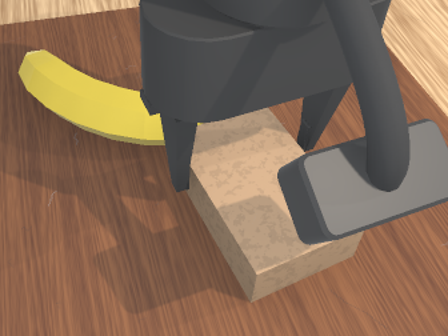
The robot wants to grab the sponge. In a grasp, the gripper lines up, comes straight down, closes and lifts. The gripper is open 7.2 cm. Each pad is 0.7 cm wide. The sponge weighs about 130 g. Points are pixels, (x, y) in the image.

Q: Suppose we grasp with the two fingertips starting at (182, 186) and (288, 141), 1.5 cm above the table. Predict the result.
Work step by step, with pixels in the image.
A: Way in: clear.
The fingers overlap it by 1.2 cm from their tips.
Width at the pads: 6.2 cm
Once gripped, the pads press on it head-on.
Weight: about 130 g
Center of mass: (258, 192), 2.2 cm horizontally from the middle of where it's gripped
The pads can hold that.
Answer: It's held firmly, and lifts cleanly.
